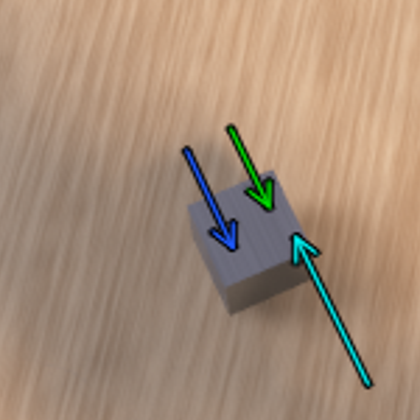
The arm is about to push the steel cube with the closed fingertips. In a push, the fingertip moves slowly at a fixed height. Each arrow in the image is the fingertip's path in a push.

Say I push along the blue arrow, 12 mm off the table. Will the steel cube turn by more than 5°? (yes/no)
yes
